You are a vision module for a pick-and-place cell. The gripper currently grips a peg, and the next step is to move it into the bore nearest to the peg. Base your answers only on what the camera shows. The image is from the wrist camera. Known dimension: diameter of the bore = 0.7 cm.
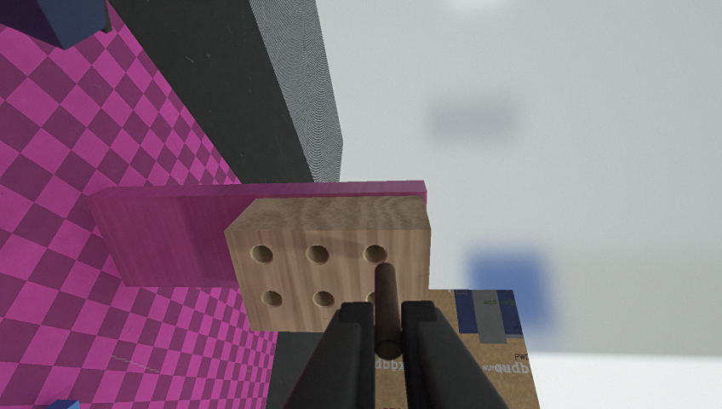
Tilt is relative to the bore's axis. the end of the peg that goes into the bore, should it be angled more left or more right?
right
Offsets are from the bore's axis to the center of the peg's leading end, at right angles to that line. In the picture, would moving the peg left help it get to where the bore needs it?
Yes
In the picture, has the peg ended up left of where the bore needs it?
No
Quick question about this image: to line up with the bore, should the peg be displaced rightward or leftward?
It should be displaced leftward.
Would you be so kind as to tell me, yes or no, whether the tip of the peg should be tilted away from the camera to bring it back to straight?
No
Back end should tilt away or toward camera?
away
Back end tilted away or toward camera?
toward
